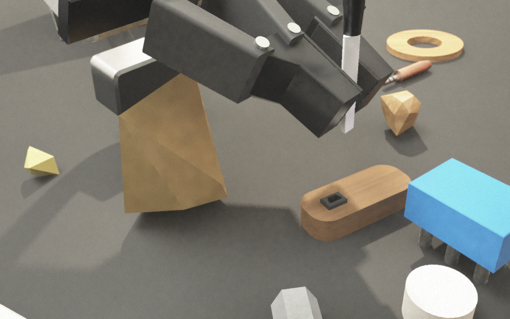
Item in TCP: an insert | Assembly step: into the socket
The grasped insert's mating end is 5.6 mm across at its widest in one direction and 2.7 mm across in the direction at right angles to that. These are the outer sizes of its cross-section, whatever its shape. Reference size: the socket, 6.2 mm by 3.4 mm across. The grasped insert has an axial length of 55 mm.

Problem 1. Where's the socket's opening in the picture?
(333, 198)
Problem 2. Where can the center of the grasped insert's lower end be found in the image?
(346, 129)
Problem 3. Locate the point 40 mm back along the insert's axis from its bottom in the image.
(352, 17)
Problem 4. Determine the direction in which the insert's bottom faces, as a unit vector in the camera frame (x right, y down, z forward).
[0.05, 0.84, 0.54]
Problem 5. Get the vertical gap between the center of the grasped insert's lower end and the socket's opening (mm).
35.2 mm
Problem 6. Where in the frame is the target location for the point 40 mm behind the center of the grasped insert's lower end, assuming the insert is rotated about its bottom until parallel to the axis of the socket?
(351, 18)
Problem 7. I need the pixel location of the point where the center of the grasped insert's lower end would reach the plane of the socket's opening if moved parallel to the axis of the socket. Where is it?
(342, 206)
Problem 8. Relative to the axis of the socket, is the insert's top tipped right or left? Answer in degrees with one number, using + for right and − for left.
1
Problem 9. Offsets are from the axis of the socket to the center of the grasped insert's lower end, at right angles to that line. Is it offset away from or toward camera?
Toward
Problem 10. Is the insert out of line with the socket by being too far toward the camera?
Yes
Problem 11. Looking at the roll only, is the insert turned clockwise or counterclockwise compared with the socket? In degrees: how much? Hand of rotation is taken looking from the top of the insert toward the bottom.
Can't tell exactly from this view: probably between 10° counterclockwise and 38° counterclockwise. A closer look or another angle would help.
